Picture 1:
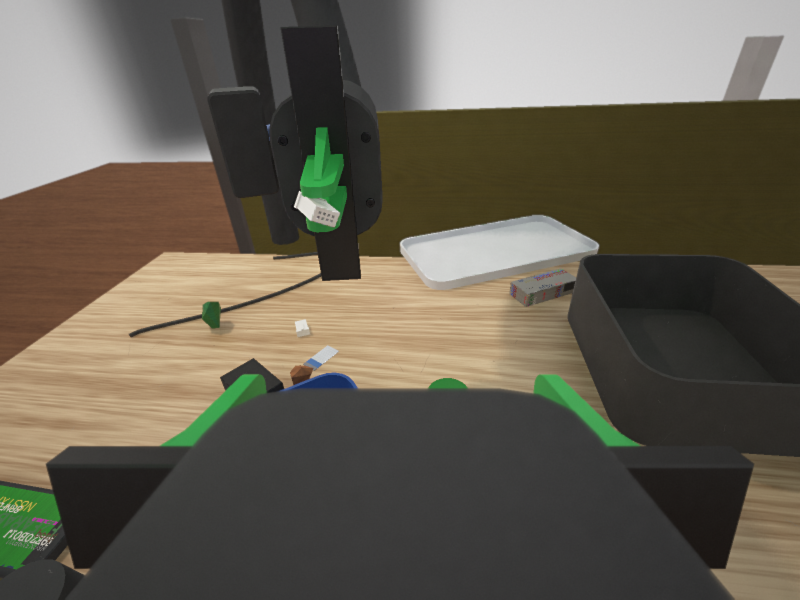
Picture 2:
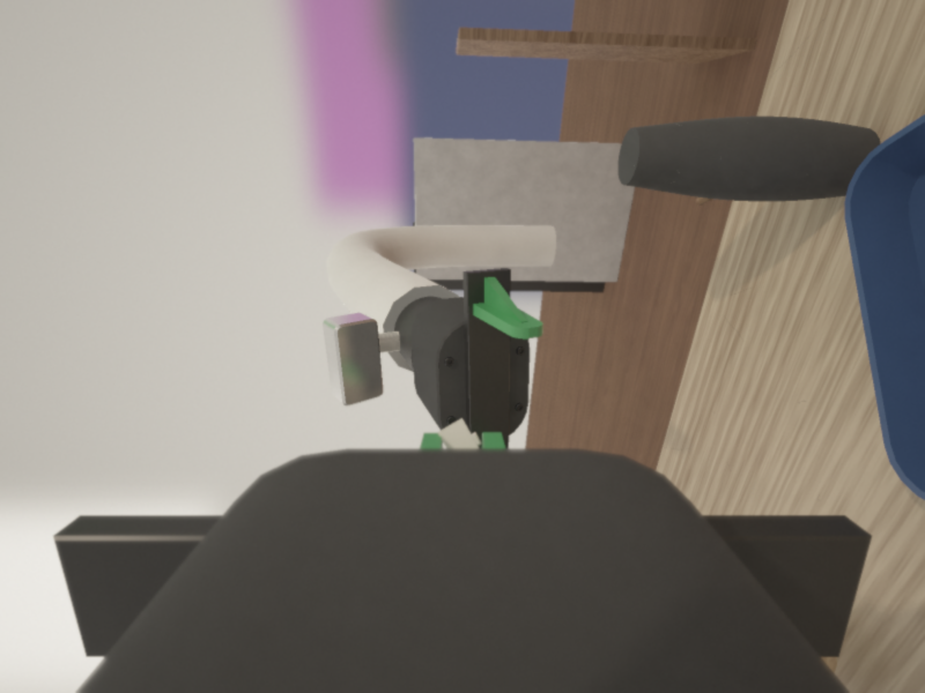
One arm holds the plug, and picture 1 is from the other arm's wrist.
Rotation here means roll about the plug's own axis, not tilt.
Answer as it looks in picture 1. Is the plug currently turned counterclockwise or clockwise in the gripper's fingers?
Clockwise

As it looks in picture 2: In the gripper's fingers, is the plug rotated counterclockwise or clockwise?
Counterclockwise

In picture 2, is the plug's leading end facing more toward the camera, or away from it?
Away
